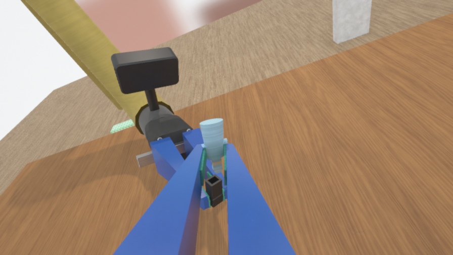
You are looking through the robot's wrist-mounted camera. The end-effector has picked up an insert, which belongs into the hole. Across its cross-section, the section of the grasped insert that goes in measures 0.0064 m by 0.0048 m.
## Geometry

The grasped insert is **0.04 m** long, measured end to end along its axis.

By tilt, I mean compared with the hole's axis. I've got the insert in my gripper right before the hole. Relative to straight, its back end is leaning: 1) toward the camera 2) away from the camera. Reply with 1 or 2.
2
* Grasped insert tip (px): (217, 172)
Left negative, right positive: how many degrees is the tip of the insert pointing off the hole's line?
3.1°
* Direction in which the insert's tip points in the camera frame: [0.08, 0.90, 0.42]
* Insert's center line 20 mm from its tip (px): (214, 148)
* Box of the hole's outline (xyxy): [207, 176, 219, 184]
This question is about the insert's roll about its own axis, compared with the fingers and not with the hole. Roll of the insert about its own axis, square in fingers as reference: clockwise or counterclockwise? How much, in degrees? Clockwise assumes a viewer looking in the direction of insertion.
Can't tell exactly from this view: somewhere between 16.0° clockwise and 25.0° counterclockwise. I'd look again from closer, or from another side.
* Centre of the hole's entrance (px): (213, 180)
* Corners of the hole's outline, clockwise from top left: (207, 180), (214, 176), (219, 179), (211, 184)
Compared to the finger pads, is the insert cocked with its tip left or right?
Right
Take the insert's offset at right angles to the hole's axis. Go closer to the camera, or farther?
Farther.
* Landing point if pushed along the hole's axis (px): (218, 183)
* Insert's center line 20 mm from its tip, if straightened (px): (216, 149)
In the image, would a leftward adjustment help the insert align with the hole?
Yes
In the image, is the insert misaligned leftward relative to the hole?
No
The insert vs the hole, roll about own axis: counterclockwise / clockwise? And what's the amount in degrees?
Hard to tell from this view: somewhere between 43.0° clockwise and 2.0° clockwise. A closer look or another angle would help.
